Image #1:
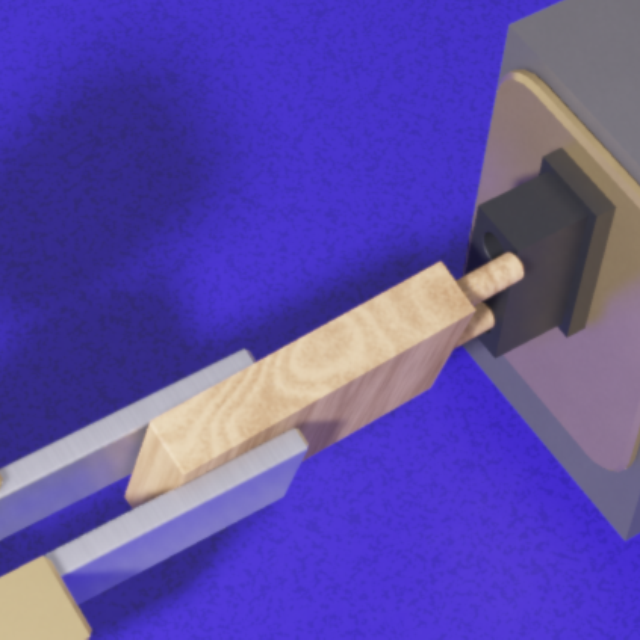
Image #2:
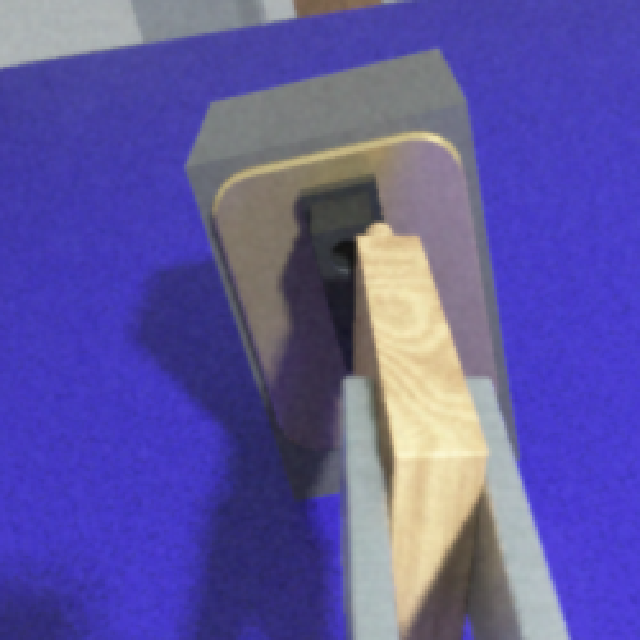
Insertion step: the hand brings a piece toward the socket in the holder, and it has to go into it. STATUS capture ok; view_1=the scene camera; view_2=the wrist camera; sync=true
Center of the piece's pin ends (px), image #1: x=501, y=289
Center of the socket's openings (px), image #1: x=486, y=283
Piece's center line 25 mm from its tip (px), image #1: x=387, y=353
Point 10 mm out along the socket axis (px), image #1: x=440, y=306
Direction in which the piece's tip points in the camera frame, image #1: [0.80, -0.43, 0.42]
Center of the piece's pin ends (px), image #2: x=376, y=282
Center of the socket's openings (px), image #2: x=358, y=301
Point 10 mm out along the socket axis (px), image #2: x=360, y=326
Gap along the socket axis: 0.3 mm
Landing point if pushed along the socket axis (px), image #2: x=376, y=281
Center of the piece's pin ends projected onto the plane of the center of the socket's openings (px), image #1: x=503, y=288
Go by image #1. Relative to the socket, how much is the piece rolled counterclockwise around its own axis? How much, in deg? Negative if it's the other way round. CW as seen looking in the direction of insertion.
-13
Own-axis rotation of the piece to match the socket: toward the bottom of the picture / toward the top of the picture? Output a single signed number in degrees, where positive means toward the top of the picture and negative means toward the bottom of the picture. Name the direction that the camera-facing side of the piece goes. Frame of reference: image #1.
13
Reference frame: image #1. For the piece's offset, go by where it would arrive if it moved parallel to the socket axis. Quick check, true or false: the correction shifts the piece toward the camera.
False
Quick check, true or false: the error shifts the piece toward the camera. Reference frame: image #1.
True
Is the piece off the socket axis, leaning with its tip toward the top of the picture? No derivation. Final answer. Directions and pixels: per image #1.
Yes
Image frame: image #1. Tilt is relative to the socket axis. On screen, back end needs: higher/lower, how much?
Higher, 2°
